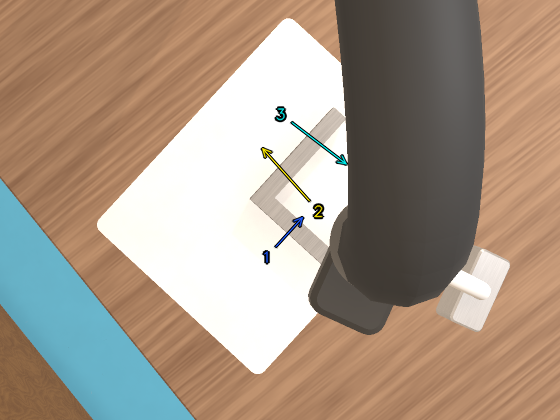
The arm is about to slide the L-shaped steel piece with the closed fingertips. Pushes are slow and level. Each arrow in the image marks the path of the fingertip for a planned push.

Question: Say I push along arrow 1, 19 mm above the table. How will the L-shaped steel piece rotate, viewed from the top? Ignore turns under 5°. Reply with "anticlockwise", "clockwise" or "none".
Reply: anticlockwise
